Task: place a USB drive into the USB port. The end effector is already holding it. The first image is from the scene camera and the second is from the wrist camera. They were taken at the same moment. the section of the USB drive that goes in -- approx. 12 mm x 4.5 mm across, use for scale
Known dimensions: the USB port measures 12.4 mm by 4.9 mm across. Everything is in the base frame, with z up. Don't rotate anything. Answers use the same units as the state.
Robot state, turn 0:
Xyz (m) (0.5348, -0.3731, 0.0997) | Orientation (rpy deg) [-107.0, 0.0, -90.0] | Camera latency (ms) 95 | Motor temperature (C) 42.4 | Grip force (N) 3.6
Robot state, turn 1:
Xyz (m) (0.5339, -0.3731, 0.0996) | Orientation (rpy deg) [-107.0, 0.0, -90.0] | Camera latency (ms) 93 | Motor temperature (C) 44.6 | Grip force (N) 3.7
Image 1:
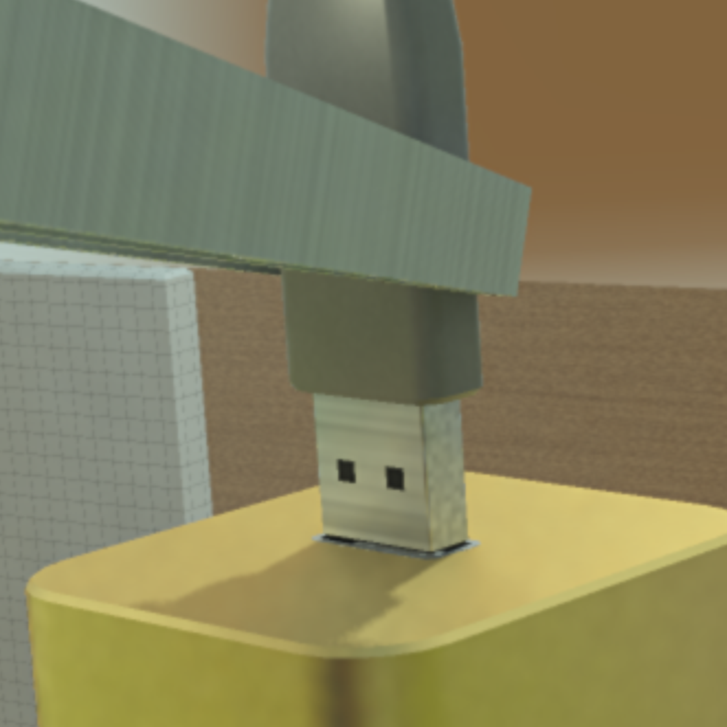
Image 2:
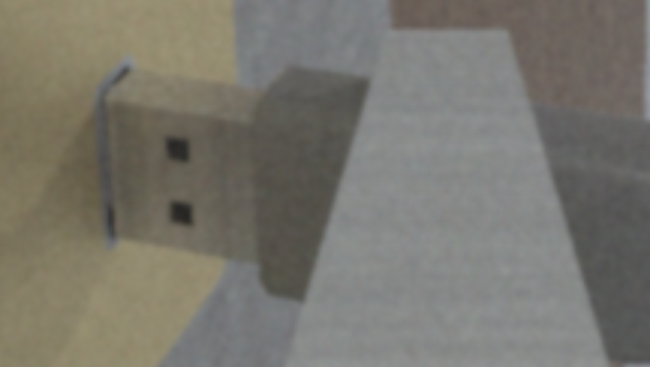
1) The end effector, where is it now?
(0.5339, -0.3731, 0.0996)

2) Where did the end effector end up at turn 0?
(0.5348, -0.3731, 0.0997)

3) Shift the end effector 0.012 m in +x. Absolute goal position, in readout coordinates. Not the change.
(0.5459, -0.3731, 0.0996)

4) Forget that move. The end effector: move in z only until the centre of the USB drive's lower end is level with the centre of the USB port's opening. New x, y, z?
(0.5339, -0.3731, 0.0994)
